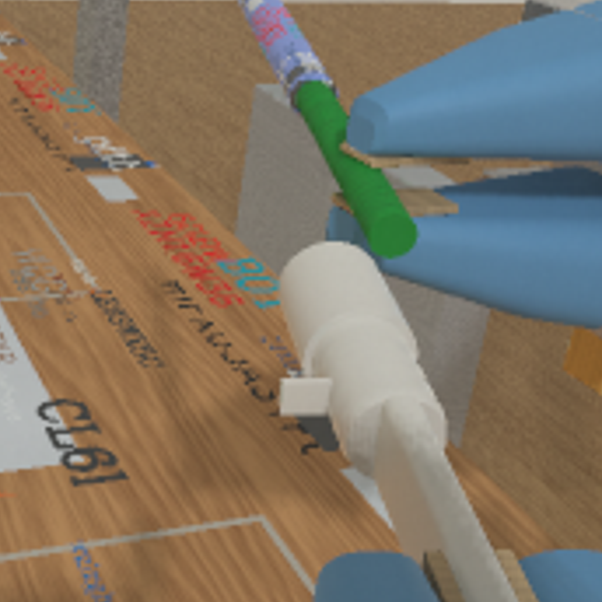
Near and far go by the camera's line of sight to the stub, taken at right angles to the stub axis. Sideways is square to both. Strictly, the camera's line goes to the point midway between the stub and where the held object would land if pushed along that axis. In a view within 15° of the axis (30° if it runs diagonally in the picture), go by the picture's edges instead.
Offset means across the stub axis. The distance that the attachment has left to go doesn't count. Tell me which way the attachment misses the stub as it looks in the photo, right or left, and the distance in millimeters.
Left, 9.6 millimeters
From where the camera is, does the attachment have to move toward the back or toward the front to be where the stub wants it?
back
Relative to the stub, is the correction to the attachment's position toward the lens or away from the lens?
Away from the lens
